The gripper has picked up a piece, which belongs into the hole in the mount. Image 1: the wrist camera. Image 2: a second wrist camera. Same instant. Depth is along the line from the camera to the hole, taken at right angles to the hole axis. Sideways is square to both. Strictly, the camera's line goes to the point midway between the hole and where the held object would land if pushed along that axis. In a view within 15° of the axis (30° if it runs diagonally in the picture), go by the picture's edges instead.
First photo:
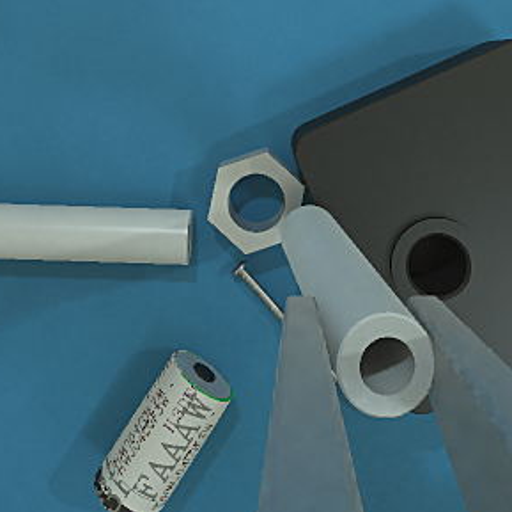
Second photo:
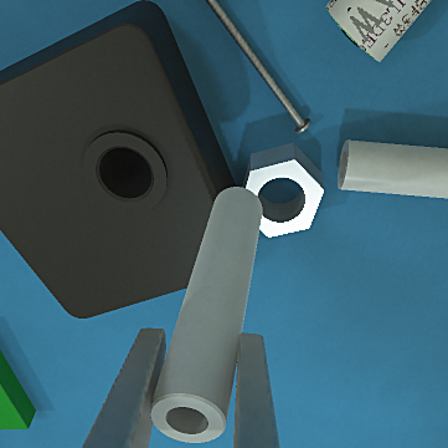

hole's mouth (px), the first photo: (438, 266)
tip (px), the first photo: (309, 235)
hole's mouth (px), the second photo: (125, 175)
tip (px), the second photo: (237, 210)
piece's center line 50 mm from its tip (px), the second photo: (219, 288)
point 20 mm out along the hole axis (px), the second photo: (113, 201)
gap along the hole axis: 2 mm
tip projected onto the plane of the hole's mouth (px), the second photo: (238, 207)
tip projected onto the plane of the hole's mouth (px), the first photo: (309, 233)
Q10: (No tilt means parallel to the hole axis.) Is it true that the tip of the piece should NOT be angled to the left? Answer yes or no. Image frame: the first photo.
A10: yes
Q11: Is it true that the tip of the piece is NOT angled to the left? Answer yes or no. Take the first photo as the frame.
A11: no
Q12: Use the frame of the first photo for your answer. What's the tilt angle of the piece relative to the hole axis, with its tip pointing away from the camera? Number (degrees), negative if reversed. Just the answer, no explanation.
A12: -2.5
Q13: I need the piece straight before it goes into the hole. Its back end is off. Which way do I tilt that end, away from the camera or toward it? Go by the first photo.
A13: Toward the camera.
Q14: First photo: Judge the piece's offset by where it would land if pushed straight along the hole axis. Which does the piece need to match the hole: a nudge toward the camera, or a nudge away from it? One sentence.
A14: It needs a nudge away from the camera.
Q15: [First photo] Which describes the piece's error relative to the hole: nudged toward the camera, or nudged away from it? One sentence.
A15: It's nudged toward the camera.
